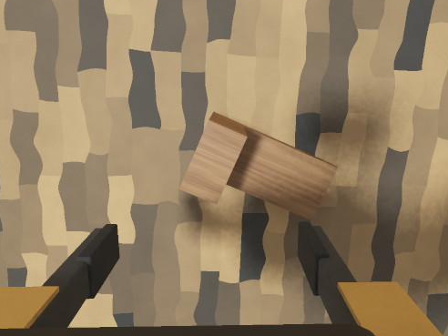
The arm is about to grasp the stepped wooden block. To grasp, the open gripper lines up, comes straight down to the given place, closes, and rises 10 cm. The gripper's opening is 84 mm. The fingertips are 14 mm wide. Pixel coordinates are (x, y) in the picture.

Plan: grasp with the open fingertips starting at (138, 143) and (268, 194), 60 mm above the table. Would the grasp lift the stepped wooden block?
Yes
